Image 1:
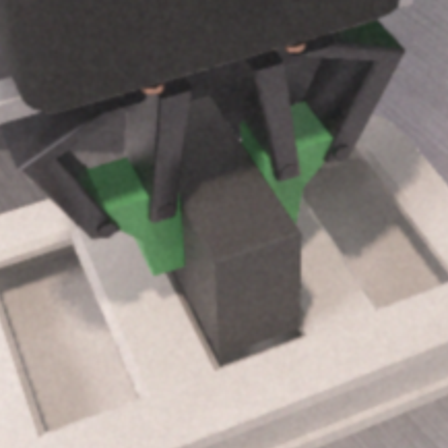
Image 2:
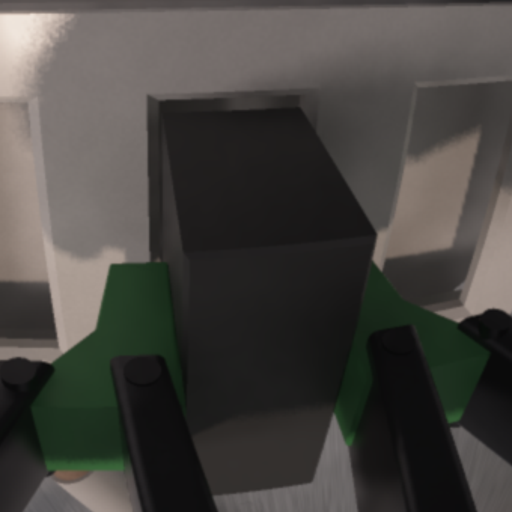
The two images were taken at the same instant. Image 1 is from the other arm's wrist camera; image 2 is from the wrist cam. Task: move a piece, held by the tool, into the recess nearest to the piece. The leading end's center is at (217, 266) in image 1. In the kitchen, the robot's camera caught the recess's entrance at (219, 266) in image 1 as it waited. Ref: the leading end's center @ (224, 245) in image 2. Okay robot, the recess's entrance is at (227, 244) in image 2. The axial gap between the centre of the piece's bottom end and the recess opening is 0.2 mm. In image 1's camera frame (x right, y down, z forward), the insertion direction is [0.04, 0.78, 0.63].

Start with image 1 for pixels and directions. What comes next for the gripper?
It's lined up and straight, so slide it straight in.
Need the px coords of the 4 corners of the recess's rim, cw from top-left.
(141, 210), (218, 185), (306, 330), (219, 362)
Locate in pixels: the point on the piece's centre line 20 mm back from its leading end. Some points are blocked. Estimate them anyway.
(214, 215)
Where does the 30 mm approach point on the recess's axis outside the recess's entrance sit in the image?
(215, 188)
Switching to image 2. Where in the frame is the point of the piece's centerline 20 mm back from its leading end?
(243, 321)
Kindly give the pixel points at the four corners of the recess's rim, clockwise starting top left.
(159, 105), (308, 99), (278, 343), (161, 353)
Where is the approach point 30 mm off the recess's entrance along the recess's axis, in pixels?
(259, 367)
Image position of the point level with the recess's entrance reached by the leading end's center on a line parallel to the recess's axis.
(224, 244)
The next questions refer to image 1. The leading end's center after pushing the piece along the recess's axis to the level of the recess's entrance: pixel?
(217, 267)
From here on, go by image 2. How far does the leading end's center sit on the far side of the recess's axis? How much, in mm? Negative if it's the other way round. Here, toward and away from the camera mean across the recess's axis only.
-0.1
